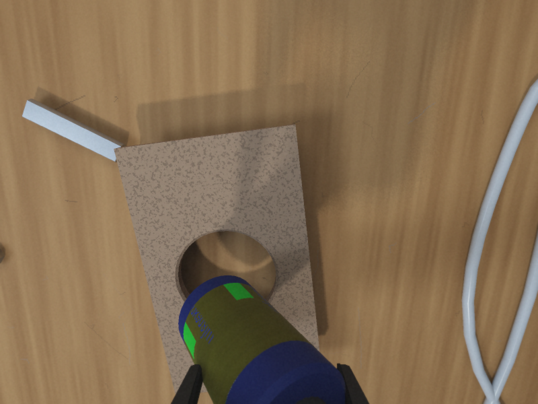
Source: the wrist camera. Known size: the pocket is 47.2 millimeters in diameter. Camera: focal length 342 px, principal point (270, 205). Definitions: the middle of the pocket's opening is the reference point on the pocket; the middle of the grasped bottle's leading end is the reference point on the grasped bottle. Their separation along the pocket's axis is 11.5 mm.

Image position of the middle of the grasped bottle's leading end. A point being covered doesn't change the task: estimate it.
(218, 311)
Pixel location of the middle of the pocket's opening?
(226, 278)
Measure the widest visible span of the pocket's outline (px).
99
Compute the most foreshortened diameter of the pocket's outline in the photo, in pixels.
88
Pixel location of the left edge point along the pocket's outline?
(178, 266)
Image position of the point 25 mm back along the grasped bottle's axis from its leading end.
(241, 343)
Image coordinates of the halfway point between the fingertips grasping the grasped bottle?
(270, 370)
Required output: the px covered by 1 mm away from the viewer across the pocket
1.9
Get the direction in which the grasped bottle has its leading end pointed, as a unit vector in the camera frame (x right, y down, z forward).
[-0.49, -0.23, 0.84]
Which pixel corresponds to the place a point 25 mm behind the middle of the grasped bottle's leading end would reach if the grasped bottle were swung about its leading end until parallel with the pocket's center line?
(208, 349)
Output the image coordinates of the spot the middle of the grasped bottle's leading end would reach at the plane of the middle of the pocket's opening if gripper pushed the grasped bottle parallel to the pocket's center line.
(221, 298)
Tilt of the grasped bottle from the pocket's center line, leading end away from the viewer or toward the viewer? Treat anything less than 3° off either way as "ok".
away
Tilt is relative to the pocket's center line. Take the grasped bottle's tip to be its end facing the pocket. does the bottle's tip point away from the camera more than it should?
yes
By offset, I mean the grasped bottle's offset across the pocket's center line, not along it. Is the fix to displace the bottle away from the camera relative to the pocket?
No
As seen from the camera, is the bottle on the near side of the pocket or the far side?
far
